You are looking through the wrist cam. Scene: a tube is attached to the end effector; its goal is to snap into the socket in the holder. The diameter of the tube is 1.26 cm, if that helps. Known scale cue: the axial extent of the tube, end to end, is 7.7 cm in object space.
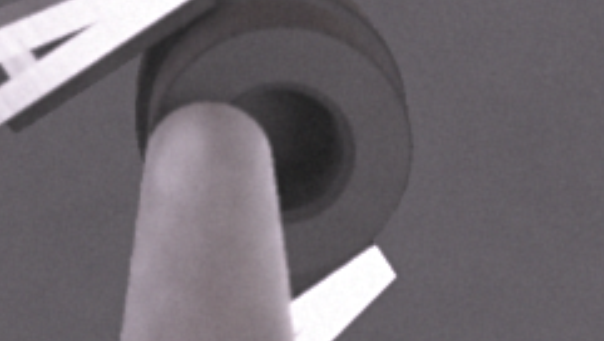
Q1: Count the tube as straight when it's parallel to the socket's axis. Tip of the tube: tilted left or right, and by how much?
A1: Right by 1.9°
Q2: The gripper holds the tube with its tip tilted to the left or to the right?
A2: The tip is tilted to the right.
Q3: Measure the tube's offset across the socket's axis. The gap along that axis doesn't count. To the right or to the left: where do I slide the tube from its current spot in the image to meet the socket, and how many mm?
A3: To the right, 7.3 mm
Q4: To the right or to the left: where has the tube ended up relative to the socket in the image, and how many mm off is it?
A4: To the left, 7.3 mm
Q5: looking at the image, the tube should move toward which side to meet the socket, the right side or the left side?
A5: the right side
